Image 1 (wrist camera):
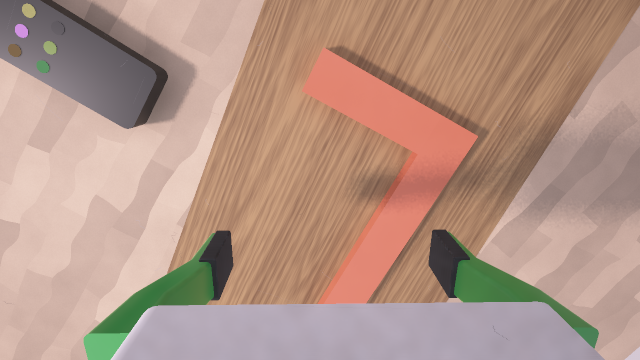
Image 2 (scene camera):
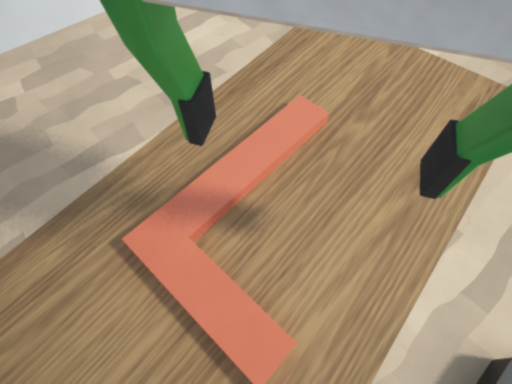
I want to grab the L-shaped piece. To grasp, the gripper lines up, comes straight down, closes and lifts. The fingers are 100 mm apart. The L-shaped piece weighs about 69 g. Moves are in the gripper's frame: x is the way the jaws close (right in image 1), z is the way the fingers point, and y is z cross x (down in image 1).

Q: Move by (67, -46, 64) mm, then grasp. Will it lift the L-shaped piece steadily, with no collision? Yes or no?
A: Yes
